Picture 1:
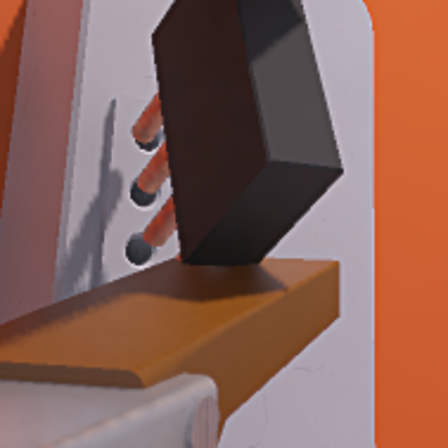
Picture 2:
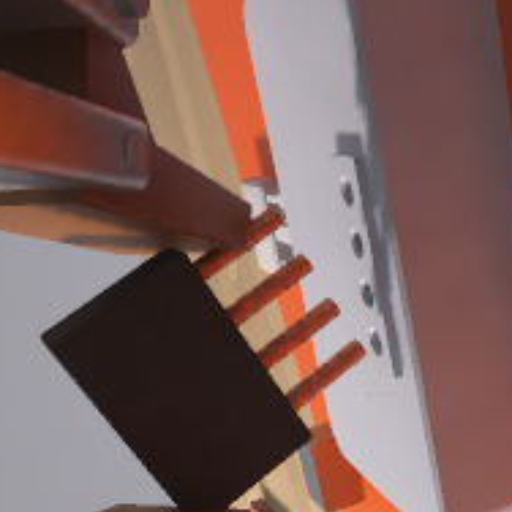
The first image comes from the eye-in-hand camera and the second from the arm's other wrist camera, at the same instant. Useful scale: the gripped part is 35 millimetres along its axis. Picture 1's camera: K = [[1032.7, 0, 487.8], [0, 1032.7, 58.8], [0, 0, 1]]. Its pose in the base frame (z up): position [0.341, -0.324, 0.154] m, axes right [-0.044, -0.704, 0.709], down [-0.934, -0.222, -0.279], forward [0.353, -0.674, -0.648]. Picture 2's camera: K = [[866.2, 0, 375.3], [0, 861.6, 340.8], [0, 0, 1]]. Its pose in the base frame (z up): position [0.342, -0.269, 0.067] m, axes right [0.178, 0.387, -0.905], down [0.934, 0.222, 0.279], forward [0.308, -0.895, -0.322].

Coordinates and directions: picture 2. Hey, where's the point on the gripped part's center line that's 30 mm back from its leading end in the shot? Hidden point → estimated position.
(152,411)
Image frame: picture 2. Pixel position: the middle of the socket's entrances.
(361,268)
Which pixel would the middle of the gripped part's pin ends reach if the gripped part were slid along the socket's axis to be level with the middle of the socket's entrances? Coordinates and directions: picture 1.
(122,219)
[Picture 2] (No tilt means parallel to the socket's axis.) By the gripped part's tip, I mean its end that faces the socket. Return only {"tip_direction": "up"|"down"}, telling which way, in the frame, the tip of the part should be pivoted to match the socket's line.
{"tip_direction": "down"}
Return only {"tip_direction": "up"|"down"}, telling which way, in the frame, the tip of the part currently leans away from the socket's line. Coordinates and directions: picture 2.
{"tip_direction": "up"}
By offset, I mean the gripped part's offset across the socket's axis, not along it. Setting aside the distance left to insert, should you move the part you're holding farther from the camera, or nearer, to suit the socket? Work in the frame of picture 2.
Farther
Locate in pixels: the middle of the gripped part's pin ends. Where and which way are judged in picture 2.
(320,284)
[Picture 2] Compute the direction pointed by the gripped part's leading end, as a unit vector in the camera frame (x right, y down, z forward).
[0.75, -0.60, 0.27]
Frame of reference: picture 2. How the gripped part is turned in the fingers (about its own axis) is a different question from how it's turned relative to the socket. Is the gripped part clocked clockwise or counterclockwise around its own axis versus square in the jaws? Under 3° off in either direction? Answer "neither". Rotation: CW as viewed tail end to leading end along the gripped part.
Clockwise
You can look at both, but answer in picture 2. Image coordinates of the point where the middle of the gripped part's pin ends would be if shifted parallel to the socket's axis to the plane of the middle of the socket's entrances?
(368,270)
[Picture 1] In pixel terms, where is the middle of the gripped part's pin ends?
(151,209)
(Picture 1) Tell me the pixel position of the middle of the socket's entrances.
(142,221)
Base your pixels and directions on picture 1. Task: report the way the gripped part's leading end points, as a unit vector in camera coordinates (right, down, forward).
[-0.58, 0.60, 0.54]
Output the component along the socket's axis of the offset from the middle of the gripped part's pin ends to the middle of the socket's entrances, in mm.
7.8 mm
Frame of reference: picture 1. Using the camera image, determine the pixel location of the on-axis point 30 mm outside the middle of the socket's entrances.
(268,176)
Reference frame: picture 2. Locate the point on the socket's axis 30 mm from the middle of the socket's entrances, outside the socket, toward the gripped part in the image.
(168,321)
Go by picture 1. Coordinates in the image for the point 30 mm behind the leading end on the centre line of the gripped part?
(258,71)
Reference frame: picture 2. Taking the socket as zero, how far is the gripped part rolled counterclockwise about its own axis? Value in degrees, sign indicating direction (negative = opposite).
+0.7
